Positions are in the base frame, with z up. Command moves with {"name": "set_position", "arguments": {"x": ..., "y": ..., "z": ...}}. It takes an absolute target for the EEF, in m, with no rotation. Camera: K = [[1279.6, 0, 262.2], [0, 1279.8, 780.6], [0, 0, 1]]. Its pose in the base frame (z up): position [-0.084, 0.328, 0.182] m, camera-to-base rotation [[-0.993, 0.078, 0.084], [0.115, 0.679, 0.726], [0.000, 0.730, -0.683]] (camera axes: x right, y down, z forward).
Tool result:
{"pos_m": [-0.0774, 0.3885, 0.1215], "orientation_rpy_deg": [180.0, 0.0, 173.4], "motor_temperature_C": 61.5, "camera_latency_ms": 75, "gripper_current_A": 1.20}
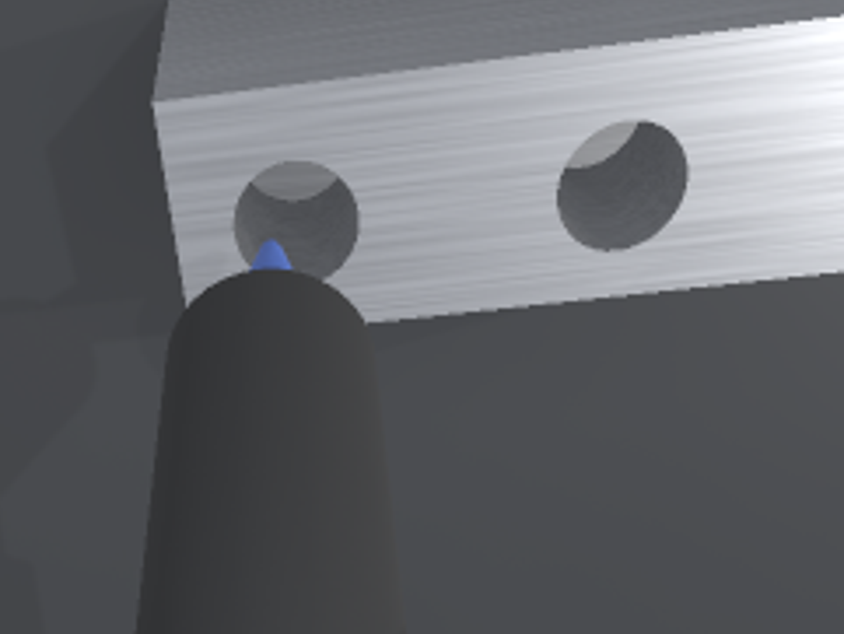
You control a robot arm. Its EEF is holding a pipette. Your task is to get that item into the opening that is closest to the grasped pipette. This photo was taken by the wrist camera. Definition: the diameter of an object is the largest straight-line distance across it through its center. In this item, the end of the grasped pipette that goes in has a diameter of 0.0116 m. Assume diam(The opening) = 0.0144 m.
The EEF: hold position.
{"name": "set_position", "arguments": {"x": -0.0774, "y": 0.3885, "z": 0.1215}}

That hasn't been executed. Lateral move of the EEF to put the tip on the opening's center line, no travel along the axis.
{"name": "set_position", "arguments": {"x": -0.0801, "y": 0.3915, "z": 0.1215}}
